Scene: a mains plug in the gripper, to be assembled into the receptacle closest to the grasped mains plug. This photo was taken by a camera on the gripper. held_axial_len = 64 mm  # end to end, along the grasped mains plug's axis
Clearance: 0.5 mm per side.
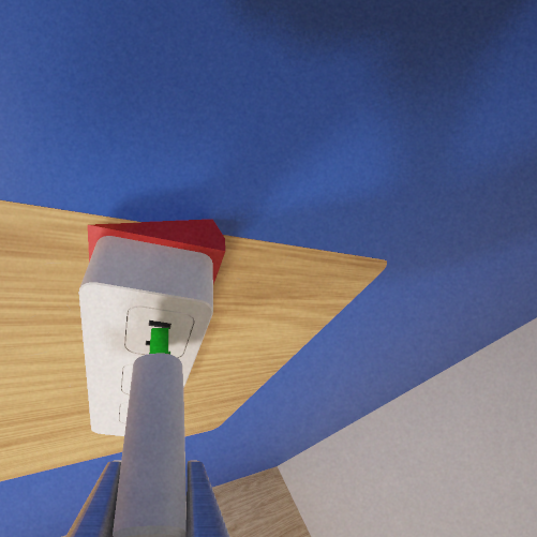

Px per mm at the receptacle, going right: 2.7
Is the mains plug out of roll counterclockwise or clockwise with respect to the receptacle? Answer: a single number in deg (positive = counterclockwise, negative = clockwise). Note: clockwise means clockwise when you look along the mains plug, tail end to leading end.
12.1
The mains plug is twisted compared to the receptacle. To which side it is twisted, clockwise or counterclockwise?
Counterclockwise
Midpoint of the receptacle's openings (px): (157, 334)
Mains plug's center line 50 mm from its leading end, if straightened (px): (143, 488)
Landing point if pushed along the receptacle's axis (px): (161, 336)
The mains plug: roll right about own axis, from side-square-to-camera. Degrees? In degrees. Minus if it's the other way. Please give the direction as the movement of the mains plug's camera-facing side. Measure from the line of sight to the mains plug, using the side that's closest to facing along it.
-5.9
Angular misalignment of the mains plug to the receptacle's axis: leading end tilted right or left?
Left
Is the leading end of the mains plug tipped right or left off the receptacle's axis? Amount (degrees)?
Left, 3.2°
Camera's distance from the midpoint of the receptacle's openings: 12.3 cm
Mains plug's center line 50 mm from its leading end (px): (155, 482)
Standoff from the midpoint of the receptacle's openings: 2.1 mm
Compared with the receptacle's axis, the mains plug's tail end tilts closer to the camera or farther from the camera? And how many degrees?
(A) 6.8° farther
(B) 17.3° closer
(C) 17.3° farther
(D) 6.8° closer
D
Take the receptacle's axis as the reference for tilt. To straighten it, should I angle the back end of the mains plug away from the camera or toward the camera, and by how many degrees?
Away from the camera, 6.8 degrees
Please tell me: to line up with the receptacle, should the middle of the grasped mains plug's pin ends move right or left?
Left
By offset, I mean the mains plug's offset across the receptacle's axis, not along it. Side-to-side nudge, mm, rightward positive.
-1.6 mm
